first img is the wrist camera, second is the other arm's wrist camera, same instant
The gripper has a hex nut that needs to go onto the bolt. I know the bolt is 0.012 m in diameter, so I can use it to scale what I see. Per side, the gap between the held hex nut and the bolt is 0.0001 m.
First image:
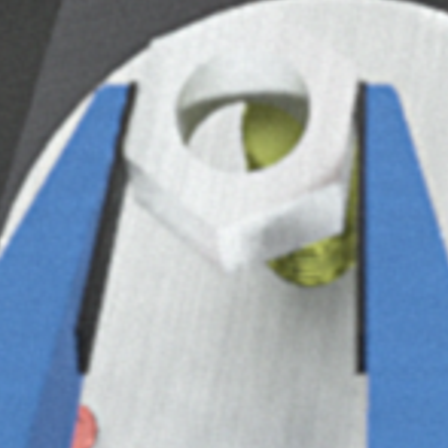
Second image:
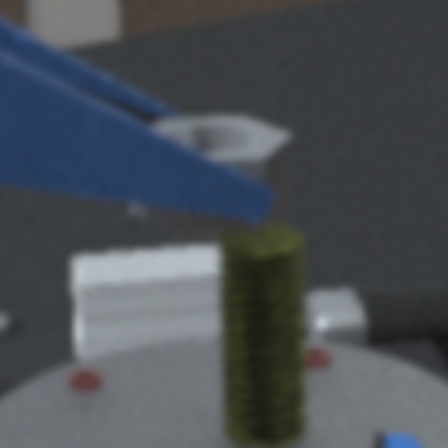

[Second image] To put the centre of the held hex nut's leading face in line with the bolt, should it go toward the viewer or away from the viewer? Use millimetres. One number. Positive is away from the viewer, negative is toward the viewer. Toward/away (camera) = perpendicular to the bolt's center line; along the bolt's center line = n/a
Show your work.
The second image: lower end at [211, 210], bolt at [259, 236]
The first image: lower end at [249, 161], bolt at [299, 121]
Let g be the gap along the axis, d the offset away from the second image's camera, and s the offset to the right in the second image
s ≈ -6.4 mm
In the second image it looks 3.7 mm out along the axis: 0.94 g + 0.34 d = 3.7
In the first image it looks -5.1 mm across the axis (right is positive): -0.91 d + 0.41 s = -5.1
Solving: g = 3.0 mm, d = 2.7 mm
Answer: -2.7
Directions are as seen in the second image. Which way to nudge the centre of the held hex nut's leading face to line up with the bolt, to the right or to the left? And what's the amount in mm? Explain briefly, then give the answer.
Lower end at [211, 210], bolt at [259, 236]
Gap along the axis ≈ 3.0 mm
Pushed straight on, it lands at [212, 231]
Its miss has a component of 47.4 px to the left
Scale that way ≈ 7.38 px/mm
Offset = 47.4 / 7.38 = 6.4 mm
Answer: Right, 6.4 mm
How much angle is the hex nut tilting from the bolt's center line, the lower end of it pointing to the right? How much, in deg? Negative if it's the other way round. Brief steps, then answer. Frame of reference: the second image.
Lower end at [211, 210]
10 mm back along its center line: [211, 139]
If it were straight, that would be at [208, 139]
The difference has a component of 2.5 px to the right
At about 7.4 px/mm, that's 2.5 / 7.4 = 0.3 mm
Its top leans asin(0.3 / 10) = 2° that way, so its lower end points to the left
Answer: -2
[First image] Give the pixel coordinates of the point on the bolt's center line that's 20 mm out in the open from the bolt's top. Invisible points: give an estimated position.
[288, 19]
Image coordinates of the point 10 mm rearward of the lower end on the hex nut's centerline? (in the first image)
[243, 110]
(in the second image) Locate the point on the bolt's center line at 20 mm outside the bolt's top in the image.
[255, 92]
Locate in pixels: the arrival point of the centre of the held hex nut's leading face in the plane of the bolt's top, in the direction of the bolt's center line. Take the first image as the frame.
[251, 175]
